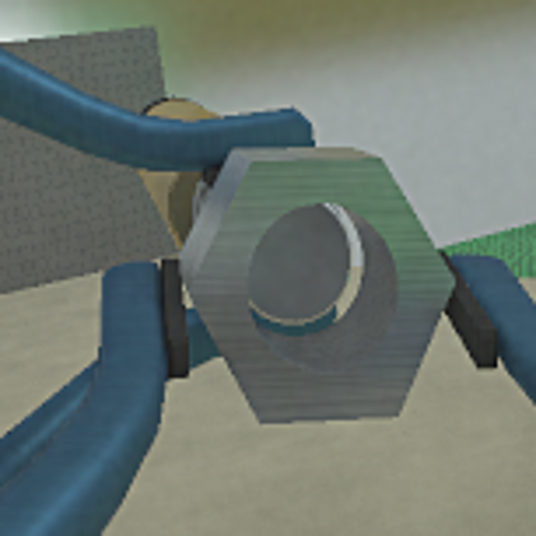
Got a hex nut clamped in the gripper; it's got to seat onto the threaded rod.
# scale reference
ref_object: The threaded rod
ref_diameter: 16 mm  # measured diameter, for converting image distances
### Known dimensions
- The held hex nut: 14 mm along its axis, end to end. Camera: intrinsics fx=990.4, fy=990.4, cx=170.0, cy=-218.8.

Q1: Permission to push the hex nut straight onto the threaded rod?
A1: Yes. It's lined up and straight, so push it straight on.
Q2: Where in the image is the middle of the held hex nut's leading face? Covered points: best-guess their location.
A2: (295, 260)
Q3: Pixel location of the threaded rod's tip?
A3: (292, 256)
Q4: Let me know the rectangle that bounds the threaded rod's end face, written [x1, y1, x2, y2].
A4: [235, 193, 350, 321]
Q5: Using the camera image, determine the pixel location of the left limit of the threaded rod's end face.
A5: (234, 257)
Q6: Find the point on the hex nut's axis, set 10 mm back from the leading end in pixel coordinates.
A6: (315, 278)
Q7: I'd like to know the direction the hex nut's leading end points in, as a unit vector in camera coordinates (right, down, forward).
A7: [-0.10, 0.26, 0.96]
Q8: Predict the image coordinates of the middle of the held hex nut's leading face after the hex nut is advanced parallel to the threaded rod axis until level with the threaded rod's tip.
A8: (291, 256)
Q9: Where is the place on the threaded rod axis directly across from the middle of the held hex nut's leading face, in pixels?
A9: (296, 260)
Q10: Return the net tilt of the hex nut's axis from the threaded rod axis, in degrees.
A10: 0
